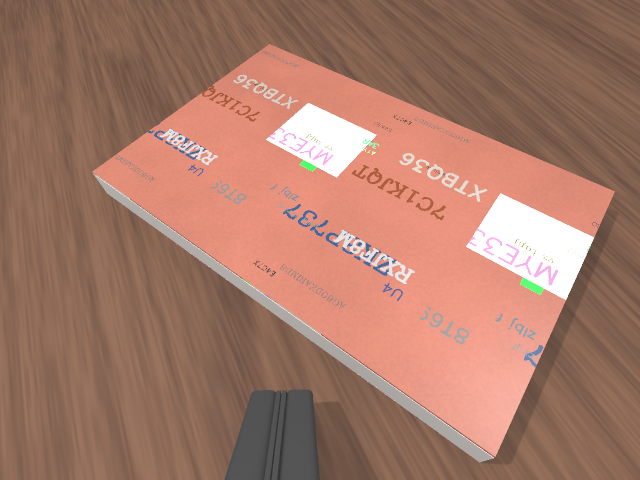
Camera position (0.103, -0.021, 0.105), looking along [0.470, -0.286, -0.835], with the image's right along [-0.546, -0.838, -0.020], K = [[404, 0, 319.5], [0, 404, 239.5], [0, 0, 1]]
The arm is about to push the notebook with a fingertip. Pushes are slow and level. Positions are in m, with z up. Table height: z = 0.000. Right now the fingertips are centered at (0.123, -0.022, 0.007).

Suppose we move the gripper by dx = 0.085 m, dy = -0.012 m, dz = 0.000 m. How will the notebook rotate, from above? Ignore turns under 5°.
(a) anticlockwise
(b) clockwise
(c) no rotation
b
